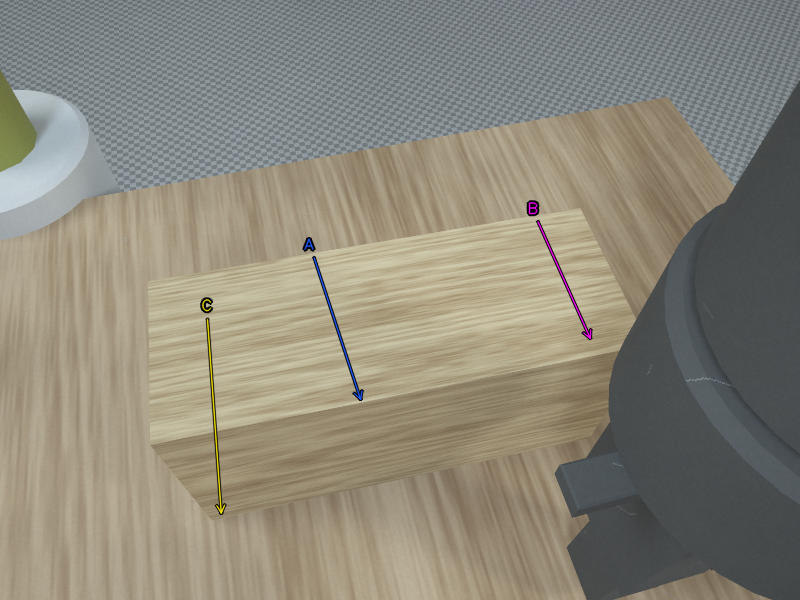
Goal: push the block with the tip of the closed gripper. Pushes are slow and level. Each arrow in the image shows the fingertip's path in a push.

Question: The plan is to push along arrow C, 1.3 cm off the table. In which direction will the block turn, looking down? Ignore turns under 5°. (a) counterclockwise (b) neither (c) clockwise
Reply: a
